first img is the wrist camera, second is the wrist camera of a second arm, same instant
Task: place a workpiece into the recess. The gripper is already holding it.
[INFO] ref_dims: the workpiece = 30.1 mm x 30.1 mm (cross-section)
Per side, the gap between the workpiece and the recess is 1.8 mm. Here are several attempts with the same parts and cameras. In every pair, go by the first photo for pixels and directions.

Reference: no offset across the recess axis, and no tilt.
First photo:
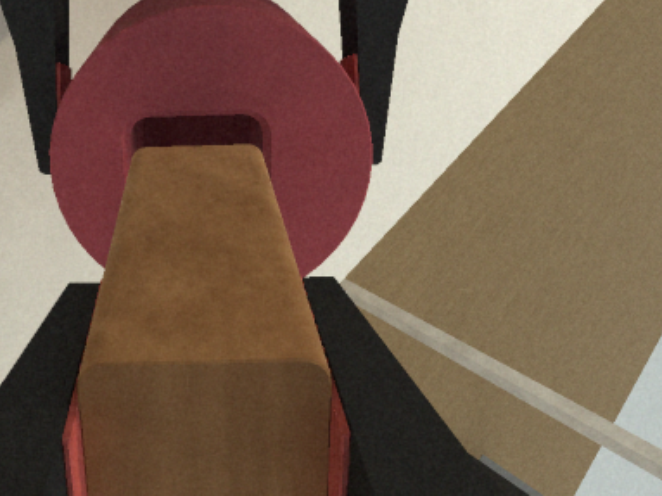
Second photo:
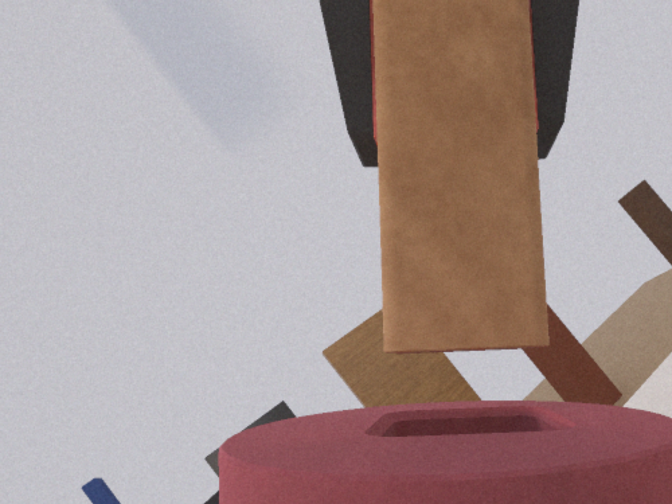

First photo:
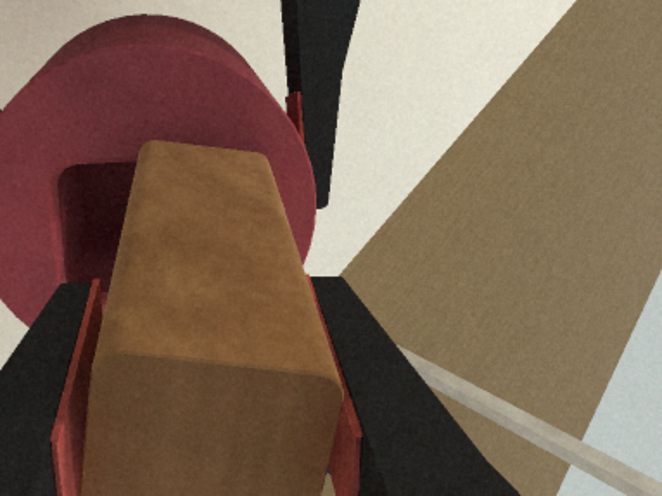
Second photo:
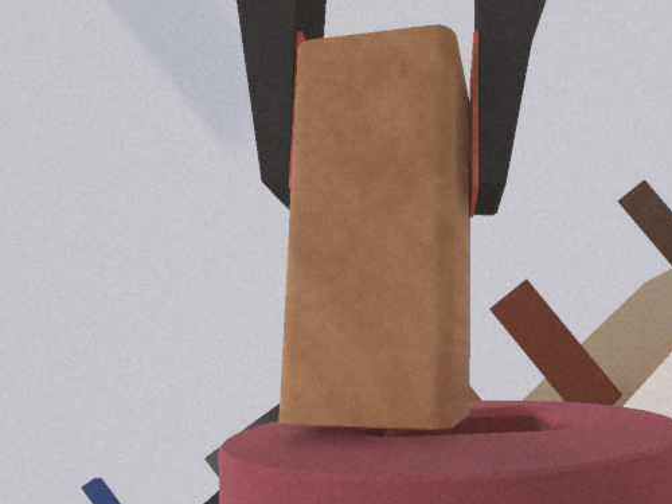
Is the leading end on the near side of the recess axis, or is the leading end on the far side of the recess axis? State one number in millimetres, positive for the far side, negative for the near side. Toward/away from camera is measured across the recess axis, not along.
-6.8
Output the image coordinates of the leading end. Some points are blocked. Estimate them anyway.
x=197, y=205
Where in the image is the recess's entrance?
x=131, y=231
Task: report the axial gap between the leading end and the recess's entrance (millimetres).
1.4

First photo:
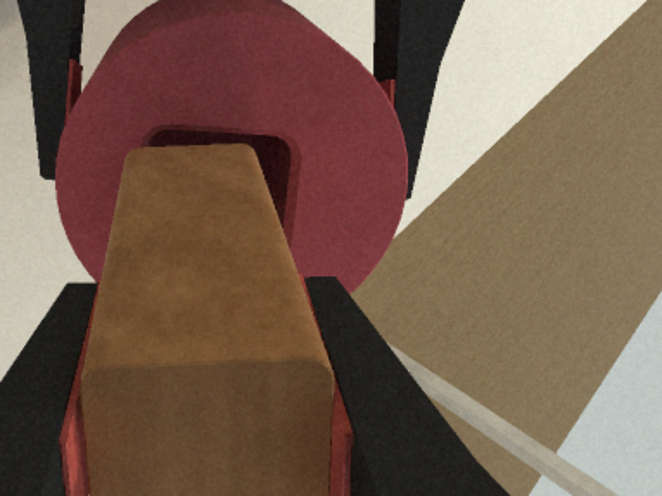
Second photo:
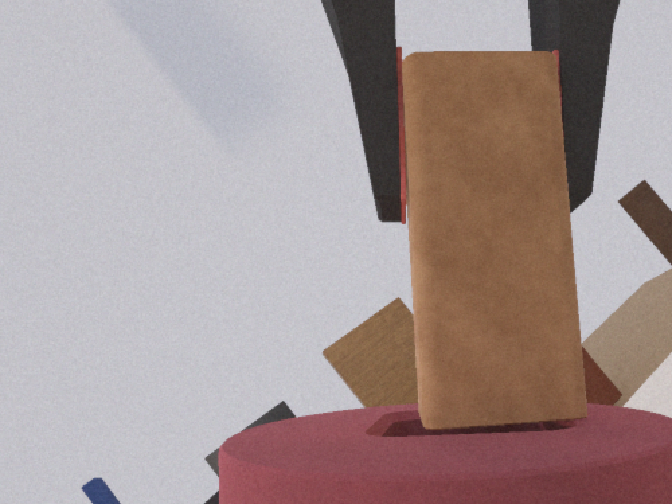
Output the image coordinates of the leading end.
x=192, y=205
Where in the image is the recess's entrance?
x=215, y=202
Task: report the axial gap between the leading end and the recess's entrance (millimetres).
0.5

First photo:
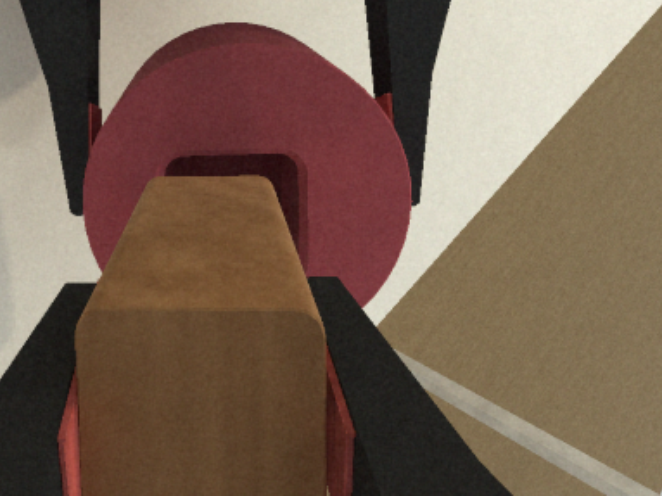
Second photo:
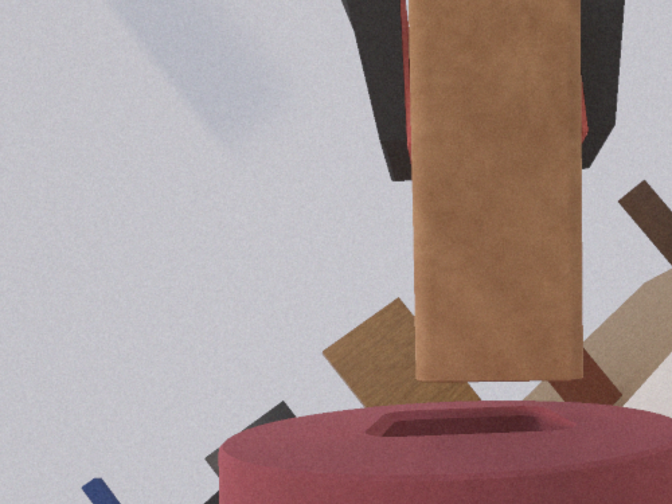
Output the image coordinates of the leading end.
x=209, y=238
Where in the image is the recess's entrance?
x=232, y=221
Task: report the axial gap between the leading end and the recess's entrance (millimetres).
9.7
